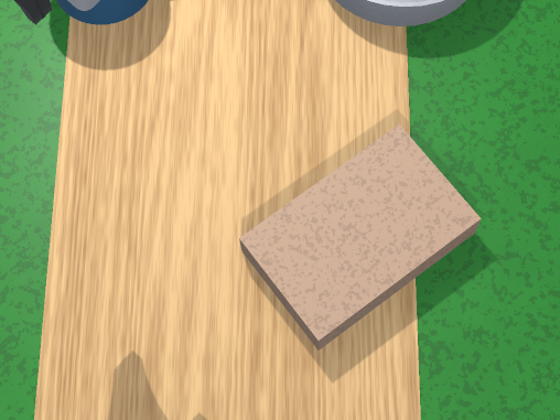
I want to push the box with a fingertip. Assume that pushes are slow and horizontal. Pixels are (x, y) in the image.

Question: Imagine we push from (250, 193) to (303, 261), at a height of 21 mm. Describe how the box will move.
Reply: It slides, and turns counterclockwise by about 20° (seen from above).
